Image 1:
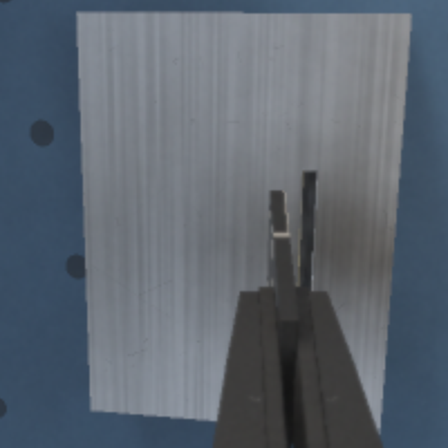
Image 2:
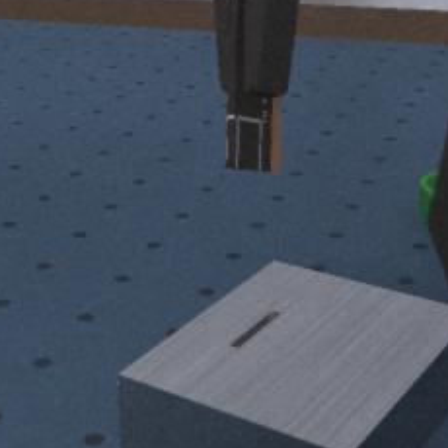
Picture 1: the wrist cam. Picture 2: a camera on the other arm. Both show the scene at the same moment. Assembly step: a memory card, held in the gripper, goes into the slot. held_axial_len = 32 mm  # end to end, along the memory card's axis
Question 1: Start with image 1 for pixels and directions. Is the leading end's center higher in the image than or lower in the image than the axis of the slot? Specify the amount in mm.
higher, 3.8 mm

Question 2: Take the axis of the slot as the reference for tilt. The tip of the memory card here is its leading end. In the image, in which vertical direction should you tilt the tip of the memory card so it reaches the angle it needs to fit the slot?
Down

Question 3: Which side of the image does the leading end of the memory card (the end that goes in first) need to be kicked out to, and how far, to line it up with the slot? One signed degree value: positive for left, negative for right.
-10°

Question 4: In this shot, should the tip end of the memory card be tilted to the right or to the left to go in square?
It should be tilted to the right.
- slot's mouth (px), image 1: (307, 233)
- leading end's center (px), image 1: (274, 262)
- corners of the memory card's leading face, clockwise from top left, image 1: (269, 189), (284, 189), (278, 327), (265, 327)
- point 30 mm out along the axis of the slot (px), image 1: (289, 263)
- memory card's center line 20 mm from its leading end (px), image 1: (280, 341)
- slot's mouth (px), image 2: (256, 327)
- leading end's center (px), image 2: (253, 170)
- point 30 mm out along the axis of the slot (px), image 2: (258, 228)
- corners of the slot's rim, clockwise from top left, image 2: (229, 344), (273, 309), (281, 311), (237, 347)
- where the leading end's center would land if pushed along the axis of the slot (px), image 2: (250, 333)
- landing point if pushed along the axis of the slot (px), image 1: (306, 214)
